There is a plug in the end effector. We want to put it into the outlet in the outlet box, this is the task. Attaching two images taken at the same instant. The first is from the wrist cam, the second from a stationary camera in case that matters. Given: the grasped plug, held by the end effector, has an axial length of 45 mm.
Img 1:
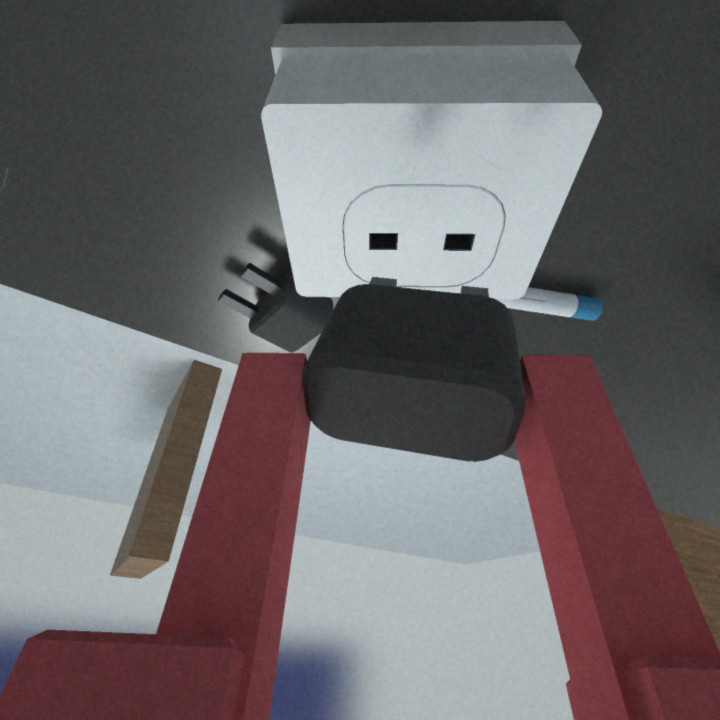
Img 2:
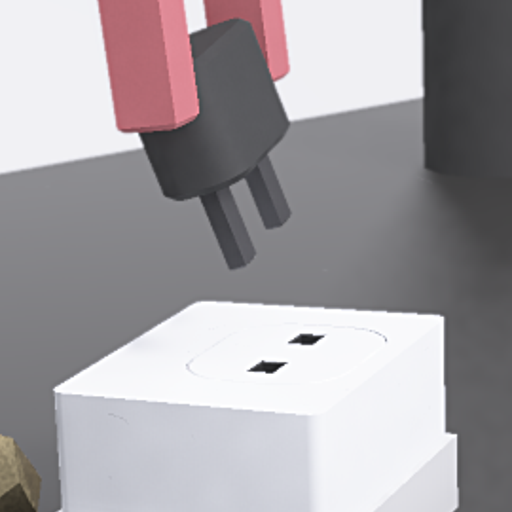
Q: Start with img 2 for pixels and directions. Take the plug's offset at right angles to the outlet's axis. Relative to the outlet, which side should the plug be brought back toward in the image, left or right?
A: Right

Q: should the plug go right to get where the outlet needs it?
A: yes

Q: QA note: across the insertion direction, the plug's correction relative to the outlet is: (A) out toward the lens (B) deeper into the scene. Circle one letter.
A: A

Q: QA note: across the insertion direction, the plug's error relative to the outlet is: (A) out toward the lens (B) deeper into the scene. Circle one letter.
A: B

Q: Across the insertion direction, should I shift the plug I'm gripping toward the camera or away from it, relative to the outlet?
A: I should shift it toward the camera.

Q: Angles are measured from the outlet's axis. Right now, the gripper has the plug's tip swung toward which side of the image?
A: Right

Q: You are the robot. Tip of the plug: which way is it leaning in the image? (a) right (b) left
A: a

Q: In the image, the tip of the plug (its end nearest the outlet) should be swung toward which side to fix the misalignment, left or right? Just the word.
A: left
